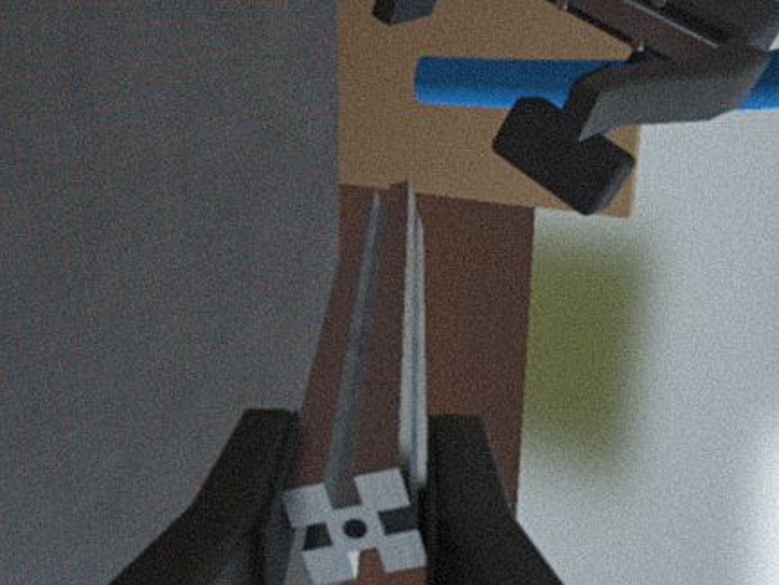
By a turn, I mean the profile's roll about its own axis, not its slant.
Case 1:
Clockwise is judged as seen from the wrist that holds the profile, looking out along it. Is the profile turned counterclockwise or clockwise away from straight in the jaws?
counterclockwise

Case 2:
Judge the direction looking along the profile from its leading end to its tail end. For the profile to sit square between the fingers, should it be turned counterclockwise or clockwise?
counterclockwise

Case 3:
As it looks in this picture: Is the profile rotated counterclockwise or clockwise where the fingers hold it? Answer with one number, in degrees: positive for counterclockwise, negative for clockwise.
16
